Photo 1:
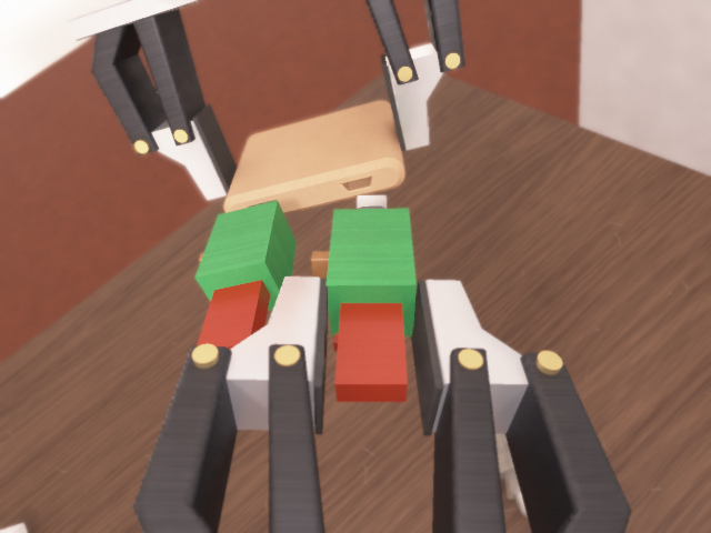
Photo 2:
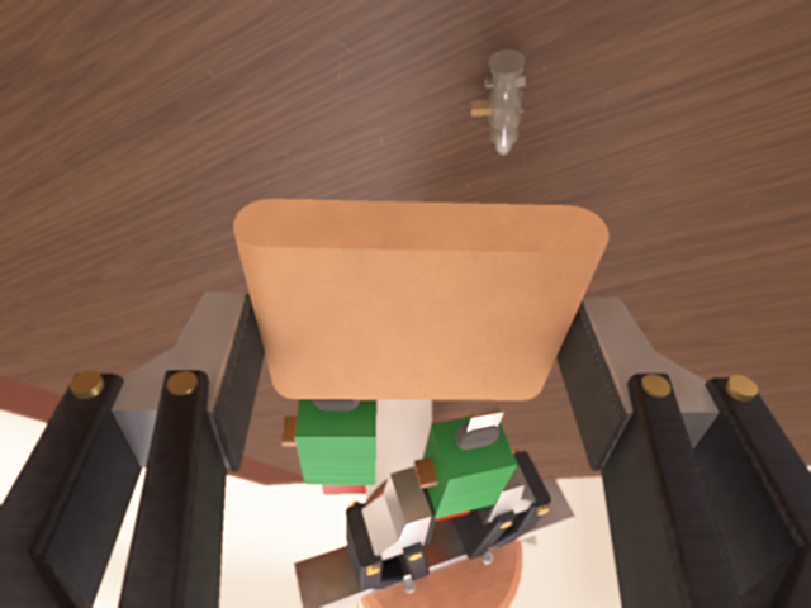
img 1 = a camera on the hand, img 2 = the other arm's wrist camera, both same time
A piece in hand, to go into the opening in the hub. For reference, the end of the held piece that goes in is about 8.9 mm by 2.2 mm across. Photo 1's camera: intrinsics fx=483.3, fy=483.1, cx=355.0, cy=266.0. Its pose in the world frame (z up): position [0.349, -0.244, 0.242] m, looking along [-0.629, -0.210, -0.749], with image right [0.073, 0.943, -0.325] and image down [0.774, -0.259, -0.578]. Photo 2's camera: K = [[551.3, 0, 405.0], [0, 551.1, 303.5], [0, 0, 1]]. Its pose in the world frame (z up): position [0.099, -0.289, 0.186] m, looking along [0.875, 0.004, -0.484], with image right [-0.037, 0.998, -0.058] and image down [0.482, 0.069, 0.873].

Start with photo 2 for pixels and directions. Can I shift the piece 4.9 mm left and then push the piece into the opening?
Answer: No. Tilt the piece's tail end 2 degrees right, pivoting on its tip. Twist it 13 degrees counterclockwise, as seen from its tail end. Then make that move, and slide it straight in.
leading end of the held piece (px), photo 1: [371, 198]
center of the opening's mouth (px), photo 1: [358, 185]
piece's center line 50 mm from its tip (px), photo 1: [371, 315]
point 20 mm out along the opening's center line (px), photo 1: [359, 219]
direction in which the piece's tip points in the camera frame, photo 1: [0.03, -0.66, 0.75]
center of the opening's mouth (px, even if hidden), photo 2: [474, 381]
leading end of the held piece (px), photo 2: [486, 411]
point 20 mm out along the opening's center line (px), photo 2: [464, 421]
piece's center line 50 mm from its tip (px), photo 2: [456, 486]
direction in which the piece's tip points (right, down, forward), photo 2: [0.09, -0.64, -0.76]
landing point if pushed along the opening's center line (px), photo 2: [494, 387]
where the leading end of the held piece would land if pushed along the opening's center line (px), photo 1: [370, 178]

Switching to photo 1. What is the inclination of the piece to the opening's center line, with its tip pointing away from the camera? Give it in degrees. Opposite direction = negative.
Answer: -1
